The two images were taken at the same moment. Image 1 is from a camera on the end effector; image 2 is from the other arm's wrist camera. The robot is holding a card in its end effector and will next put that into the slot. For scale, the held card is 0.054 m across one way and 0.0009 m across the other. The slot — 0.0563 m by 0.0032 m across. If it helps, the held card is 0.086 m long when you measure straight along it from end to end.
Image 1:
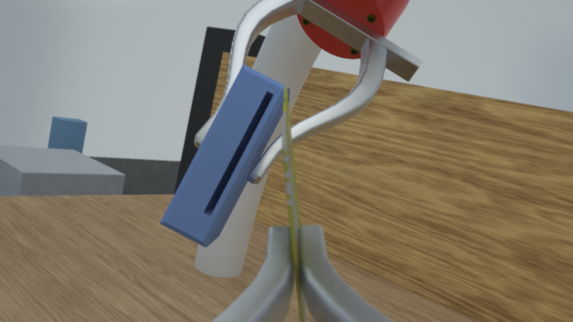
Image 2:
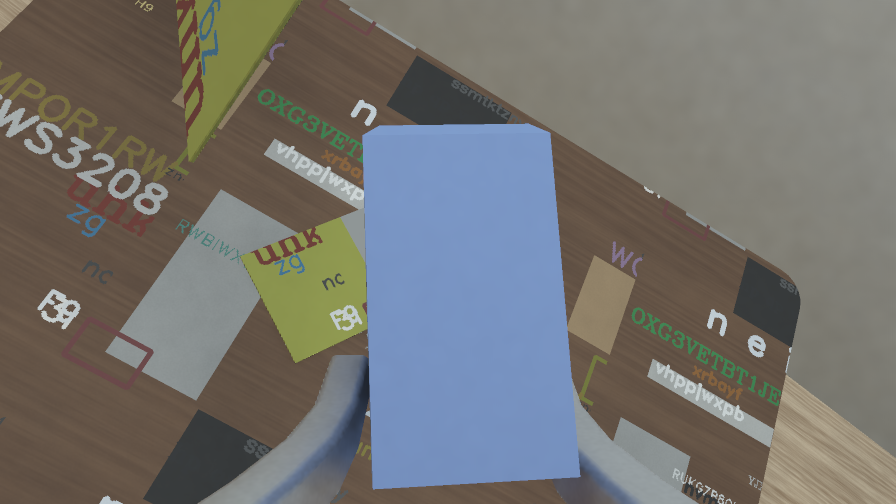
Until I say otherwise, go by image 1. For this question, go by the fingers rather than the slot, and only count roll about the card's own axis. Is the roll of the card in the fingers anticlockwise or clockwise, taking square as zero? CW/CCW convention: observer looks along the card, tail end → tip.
anticlockwise
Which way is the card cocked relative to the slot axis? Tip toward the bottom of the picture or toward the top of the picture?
up
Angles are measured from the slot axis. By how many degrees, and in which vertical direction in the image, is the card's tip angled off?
17.0° up
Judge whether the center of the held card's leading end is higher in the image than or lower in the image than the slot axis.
lower
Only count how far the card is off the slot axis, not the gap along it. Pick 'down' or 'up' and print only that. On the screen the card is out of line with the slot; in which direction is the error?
down
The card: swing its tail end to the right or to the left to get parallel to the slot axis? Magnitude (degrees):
left, 0.3°
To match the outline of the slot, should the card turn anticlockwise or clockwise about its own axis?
clockwise
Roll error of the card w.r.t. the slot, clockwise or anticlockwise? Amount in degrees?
anticlockwise, 33.0°
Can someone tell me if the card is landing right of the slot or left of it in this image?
It's landing right of it.
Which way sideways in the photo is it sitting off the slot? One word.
right
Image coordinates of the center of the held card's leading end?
(292, 159)
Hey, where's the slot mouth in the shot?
(238, 153)
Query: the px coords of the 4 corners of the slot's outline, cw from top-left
(267, 90), (273, 94), (210, 216), (203, 212)
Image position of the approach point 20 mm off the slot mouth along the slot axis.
(233, 151)
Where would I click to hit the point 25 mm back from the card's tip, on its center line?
(293, 179)
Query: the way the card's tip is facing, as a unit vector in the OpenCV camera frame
[0.00, -0.27, 0.96]
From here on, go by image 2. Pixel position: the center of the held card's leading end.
(258, 61)
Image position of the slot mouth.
(402, 204)
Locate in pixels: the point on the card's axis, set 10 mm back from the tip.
(252, 13)
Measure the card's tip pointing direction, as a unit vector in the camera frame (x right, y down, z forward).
[0.21, 0.86, -0.46]
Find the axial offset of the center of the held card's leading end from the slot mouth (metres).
0.0205 m
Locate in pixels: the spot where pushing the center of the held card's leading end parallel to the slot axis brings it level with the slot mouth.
(258, 192)
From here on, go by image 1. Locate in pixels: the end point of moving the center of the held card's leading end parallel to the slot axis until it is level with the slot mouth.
(292, 160)
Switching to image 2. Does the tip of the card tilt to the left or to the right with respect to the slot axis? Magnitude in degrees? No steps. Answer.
right, 7.4°
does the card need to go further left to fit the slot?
no
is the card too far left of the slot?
yes
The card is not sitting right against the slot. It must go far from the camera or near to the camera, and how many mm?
Far from the camera, by 6.8 mm.
